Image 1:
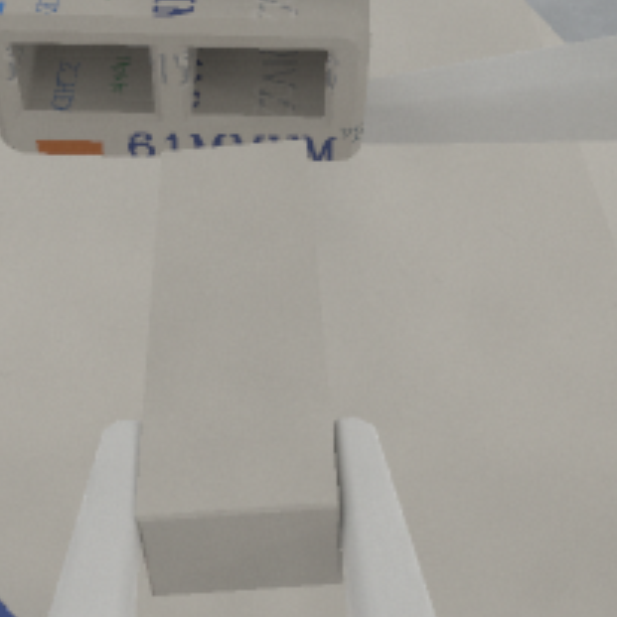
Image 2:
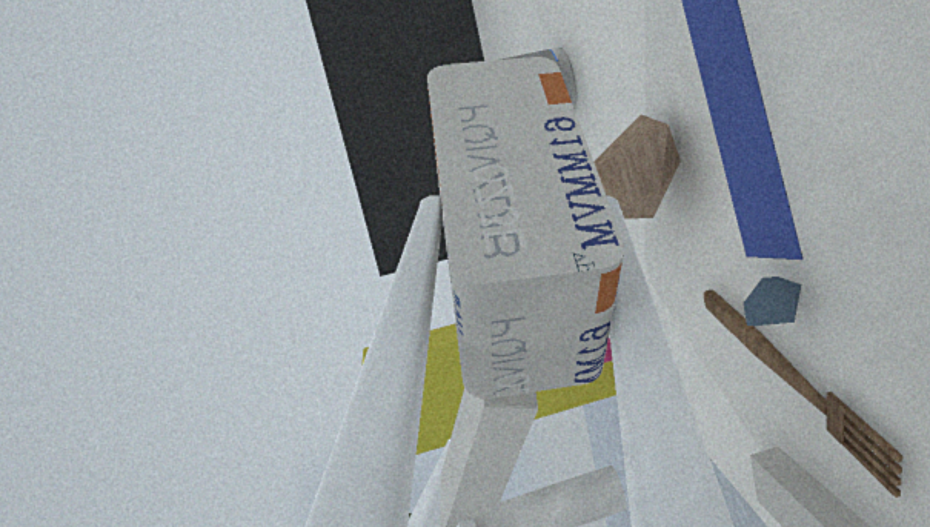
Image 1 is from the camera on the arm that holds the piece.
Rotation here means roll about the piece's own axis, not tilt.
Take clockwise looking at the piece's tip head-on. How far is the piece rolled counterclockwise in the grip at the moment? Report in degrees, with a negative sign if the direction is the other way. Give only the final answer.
-4.9
